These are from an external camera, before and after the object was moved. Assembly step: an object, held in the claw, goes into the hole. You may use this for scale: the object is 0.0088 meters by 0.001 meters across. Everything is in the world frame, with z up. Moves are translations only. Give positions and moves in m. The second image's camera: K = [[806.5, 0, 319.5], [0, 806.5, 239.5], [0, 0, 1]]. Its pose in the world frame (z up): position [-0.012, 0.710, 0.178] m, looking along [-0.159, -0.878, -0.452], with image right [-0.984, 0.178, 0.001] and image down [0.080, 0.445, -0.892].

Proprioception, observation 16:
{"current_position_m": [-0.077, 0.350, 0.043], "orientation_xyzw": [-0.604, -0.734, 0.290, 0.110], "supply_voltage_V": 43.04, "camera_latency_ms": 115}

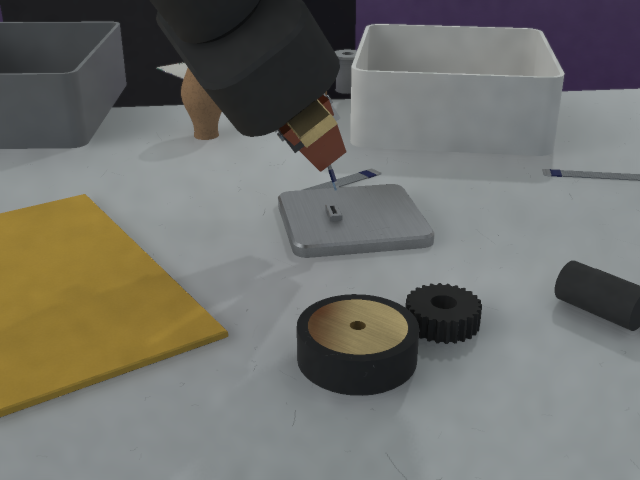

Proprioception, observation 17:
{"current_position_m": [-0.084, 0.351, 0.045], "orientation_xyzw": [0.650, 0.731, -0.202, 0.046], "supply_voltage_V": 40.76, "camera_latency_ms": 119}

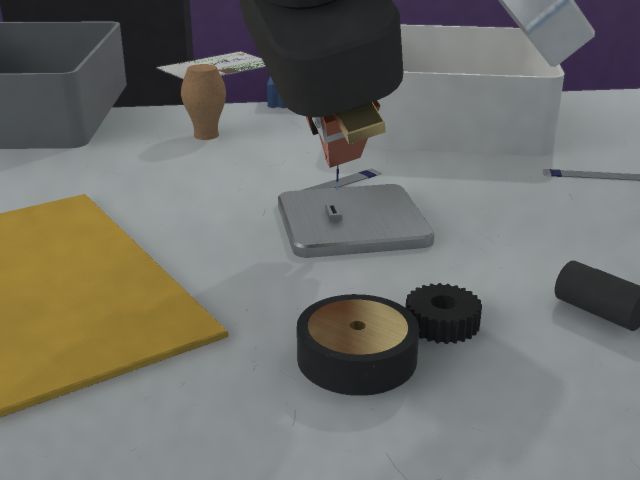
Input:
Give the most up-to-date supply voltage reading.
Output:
40.76 V
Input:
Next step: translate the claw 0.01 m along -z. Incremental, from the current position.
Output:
[0.000, 0.000, -0.010]
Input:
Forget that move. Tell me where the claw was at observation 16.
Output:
[-0.077, 0.350, 0.043]
